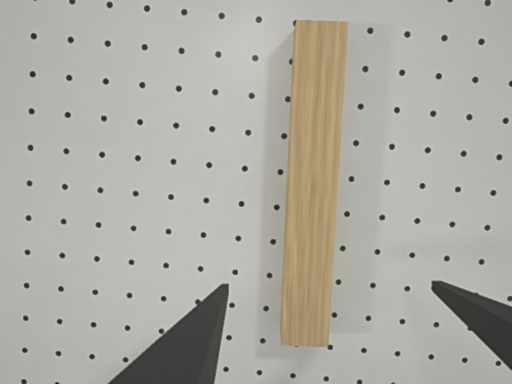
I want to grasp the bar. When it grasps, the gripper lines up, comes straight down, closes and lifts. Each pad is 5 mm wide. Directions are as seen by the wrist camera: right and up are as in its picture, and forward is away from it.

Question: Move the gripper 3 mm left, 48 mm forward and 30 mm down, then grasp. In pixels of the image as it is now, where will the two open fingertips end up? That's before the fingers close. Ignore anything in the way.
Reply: (229, 319) and (386, 316)

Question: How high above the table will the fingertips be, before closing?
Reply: 4 mm

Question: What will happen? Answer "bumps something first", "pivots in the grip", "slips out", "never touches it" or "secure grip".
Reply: secure grip
